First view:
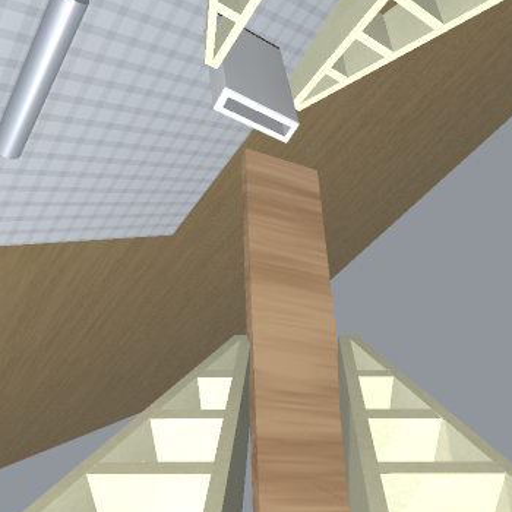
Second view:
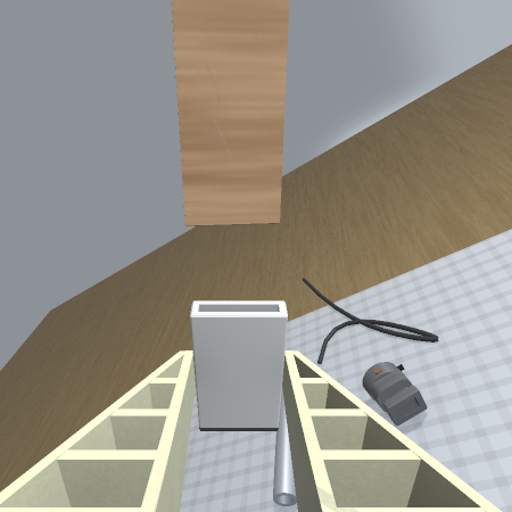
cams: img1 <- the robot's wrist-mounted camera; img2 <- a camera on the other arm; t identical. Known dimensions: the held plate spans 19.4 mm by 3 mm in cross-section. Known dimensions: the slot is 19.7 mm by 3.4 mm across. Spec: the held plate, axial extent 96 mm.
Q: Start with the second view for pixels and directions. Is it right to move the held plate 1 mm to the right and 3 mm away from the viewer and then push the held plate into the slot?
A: No. Swing the held plate's tail end 9° toward the viewer, pivoting on its tip. Turn it 8° clockwise, as seen from its tail end. Then make that move, and guide it straight in.
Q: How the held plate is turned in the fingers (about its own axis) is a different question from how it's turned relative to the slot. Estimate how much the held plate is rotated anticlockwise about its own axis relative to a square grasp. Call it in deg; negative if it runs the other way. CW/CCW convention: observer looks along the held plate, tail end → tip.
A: -27
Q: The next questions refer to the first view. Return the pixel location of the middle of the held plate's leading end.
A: [279, 163]
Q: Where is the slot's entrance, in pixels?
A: [257, 117]
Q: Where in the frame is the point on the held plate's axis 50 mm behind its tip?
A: [293, 346]
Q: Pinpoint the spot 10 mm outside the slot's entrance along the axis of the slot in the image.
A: [262, 140]
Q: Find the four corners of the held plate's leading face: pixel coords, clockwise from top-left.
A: [245, 147], [317, 169], [311, 177], [240, 156]
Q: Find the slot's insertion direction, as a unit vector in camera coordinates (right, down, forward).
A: [-0.15, -0.82, 0.55]
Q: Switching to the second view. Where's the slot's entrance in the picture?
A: [238, 307]
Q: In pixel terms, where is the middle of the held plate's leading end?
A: [232, 223]
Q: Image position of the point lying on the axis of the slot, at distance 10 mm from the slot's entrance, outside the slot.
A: [238, 271]
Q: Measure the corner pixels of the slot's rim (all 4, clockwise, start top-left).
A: [199, 304], [278, 304], [279, 311], [198, 311]
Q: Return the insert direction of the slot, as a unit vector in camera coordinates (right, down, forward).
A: [0.00, 0.80, 0.60]
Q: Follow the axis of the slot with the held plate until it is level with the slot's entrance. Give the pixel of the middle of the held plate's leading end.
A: [233, 315]
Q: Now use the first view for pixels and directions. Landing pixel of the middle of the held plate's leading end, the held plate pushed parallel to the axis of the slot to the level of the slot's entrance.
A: [268, 109]
